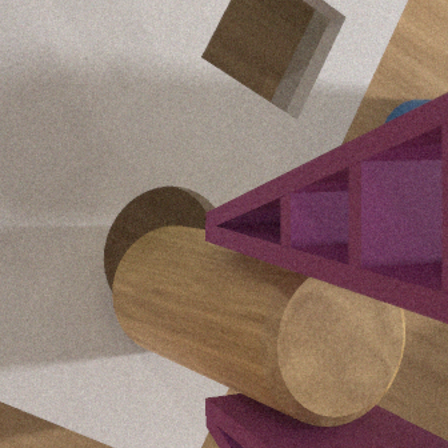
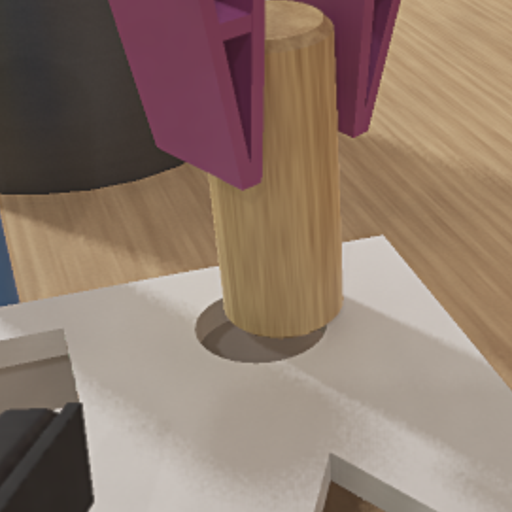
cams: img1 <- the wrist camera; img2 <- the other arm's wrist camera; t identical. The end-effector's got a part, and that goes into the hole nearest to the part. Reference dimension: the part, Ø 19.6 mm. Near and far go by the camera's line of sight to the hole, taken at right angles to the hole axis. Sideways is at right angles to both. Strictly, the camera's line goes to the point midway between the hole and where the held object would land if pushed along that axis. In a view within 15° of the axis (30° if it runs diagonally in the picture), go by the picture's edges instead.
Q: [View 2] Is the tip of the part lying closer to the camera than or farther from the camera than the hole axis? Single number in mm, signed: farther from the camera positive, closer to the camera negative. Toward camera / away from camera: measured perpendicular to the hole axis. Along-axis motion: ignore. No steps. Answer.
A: +3.6
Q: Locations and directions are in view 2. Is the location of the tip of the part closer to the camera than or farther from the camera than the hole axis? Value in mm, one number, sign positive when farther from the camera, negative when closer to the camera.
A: +3.6
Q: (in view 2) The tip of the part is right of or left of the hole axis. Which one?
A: Right
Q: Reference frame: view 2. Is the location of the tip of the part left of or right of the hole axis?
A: Right
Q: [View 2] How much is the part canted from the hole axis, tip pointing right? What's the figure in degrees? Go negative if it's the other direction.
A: +1
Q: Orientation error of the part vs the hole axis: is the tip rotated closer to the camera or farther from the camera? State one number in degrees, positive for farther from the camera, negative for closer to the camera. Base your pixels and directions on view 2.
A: +2
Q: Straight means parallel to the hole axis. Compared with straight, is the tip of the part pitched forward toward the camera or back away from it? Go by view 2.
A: The tip is pitched back away from the camera.
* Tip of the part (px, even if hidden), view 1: (169, 288)
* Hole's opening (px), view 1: (168, 254)
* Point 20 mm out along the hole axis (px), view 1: (226, 272)
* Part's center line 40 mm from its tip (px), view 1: (301, 327)
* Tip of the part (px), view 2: (284, 308)
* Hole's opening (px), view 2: (261, 323)
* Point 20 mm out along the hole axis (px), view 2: (254, 215)
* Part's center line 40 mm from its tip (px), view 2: (267, 80)
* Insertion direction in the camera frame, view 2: [-0.02, 0.85, 0.53]
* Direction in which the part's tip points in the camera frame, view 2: [0.00, 0.83, 0.55]
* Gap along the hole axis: 0.5 mm
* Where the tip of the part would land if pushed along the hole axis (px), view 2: (284, 310)
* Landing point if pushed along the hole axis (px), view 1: (167, 287)
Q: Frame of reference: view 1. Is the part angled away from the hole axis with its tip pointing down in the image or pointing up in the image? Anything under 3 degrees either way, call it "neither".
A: neither
